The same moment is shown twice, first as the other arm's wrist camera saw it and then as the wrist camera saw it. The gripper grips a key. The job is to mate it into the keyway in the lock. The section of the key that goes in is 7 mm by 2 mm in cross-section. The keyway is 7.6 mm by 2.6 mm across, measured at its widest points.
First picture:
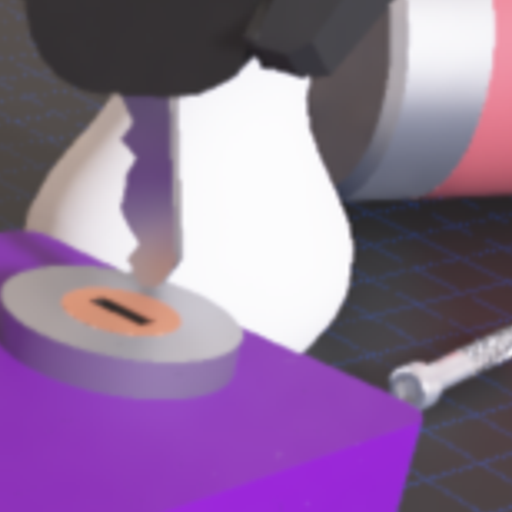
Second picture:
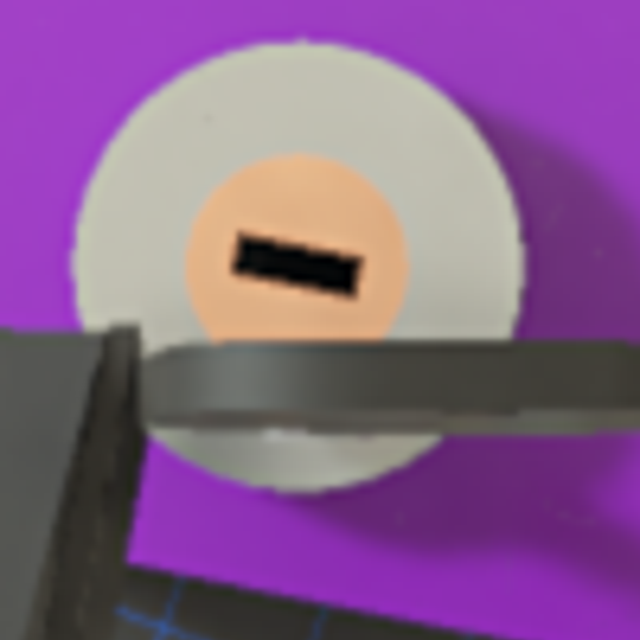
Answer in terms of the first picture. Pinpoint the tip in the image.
(153, 285)
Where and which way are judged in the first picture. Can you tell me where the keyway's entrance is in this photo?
(121, 311)
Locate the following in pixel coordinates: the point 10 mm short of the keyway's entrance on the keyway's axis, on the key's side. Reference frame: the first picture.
(138, 224)
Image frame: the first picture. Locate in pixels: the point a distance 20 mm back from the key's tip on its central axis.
(146, 106)
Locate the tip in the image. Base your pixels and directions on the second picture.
(318, 422)
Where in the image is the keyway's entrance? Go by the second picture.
(296, 265)
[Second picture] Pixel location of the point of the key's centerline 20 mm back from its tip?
(381, 406)
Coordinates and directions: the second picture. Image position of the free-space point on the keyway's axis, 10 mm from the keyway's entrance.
(283, 259)
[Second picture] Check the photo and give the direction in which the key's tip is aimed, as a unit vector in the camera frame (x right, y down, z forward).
[-0.20, 0.24, 0.95]
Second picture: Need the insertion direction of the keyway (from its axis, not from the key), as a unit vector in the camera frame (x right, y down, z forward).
[0.02, 0.19, 0.98]
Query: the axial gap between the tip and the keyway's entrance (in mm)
0
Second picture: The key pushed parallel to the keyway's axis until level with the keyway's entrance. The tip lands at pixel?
(318, 422)
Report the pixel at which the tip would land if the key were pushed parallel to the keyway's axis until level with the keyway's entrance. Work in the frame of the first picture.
(152, 288)
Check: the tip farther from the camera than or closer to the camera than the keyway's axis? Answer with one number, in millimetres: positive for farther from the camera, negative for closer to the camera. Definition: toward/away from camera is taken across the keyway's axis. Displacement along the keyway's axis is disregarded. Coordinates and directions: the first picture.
9
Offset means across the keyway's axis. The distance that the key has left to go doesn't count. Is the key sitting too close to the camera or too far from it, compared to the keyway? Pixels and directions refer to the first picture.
Too far
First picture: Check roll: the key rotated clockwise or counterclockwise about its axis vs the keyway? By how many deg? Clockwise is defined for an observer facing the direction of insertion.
11° counterclockwise
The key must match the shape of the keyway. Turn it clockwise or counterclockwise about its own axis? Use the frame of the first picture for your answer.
clockwise
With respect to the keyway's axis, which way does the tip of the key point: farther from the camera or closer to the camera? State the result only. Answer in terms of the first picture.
closer
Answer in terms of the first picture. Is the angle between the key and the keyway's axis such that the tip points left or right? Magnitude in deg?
13° right
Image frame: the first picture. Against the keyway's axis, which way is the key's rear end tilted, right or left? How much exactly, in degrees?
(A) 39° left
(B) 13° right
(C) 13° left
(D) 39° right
C
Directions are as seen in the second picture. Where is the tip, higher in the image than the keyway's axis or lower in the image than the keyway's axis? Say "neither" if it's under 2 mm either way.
lower
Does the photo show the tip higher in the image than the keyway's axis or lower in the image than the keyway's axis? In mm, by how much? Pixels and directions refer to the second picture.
9 mm lower
